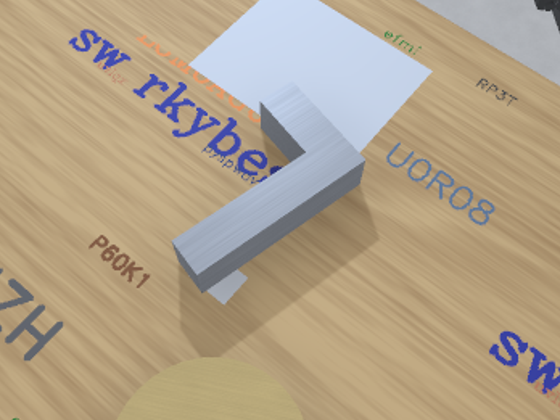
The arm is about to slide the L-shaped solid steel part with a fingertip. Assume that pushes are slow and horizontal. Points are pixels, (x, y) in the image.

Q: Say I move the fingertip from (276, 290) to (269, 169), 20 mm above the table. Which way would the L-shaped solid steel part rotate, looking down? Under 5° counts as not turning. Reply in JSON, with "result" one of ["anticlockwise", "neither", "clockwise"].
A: {"result": "clockwise"}
